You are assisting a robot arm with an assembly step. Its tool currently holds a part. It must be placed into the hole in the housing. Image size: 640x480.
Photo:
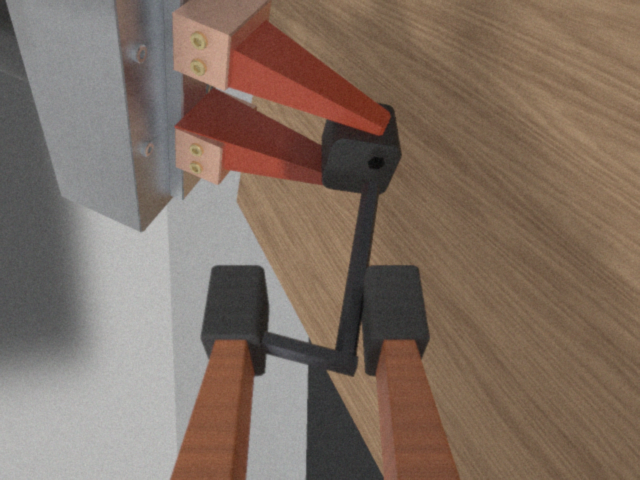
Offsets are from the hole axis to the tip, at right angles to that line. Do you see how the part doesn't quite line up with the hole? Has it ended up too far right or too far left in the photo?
It's ended up too far left.
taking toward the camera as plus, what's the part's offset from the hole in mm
+7.8 mm
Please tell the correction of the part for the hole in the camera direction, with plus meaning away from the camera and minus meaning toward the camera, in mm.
+7.8 mm
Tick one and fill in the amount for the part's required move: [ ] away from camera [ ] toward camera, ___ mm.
Away from camera, 7.8 mm
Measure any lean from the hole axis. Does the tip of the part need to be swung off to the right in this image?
No.
